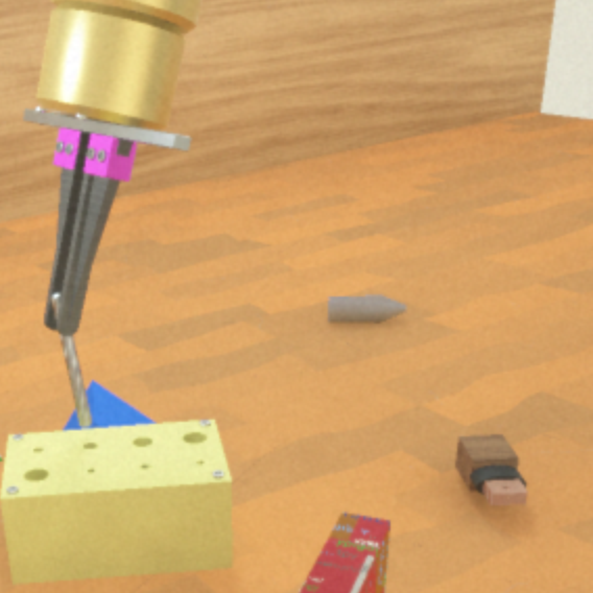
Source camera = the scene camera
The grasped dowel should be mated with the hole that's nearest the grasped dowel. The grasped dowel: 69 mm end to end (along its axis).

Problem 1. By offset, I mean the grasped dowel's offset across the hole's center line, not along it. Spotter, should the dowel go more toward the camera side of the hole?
Yes

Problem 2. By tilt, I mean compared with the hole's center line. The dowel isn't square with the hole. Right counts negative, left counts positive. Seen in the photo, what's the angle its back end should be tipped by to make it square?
-7°

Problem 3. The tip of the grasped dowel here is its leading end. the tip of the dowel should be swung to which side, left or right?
left

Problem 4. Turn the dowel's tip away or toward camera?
away

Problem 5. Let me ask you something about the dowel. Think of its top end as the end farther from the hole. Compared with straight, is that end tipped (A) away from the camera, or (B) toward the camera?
A

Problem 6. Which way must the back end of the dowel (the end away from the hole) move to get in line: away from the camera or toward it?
Toward it
